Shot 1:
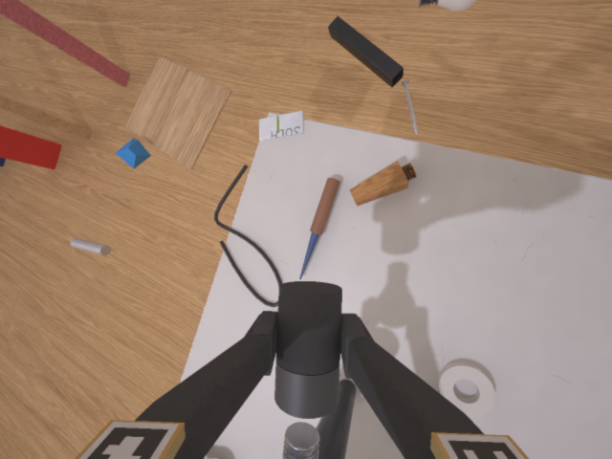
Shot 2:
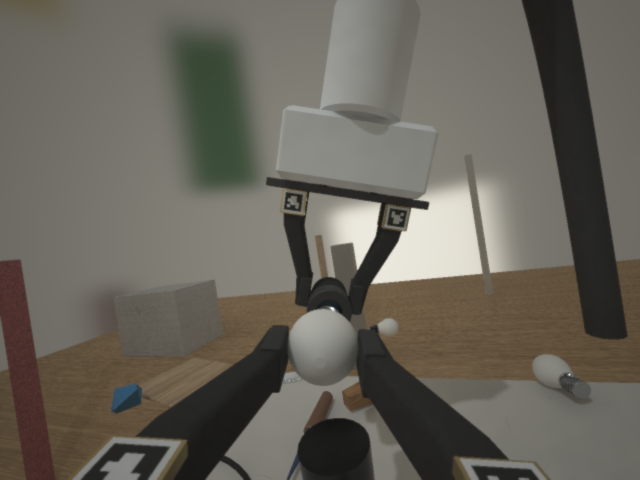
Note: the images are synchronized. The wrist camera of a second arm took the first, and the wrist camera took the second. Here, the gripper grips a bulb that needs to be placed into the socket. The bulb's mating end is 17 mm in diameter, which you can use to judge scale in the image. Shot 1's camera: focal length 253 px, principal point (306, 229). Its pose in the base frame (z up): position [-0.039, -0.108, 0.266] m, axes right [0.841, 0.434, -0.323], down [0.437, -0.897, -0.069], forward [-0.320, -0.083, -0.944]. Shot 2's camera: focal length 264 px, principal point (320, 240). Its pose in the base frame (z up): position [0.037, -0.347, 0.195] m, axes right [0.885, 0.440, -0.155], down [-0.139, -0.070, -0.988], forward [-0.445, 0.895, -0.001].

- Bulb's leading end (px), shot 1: (302, 434)
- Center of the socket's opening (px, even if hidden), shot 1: (306, 396)
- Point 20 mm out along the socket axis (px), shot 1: (305, 439)
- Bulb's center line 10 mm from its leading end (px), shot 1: (300, 455)
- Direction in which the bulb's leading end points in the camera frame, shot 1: [0.09, -1.00, 0.02]
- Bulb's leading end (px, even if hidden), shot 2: (327, 319)
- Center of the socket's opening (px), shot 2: (329, 312)
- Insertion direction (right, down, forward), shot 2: [0.03, -0.03, 1.00]
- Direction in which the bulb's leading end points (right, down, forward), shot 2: [0.08, -0.03, 1.00]
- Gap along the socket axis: 16.7 mm
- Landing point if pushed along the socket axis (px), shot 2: (327, 311)
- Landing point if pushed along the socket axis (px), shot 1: (303, 397)
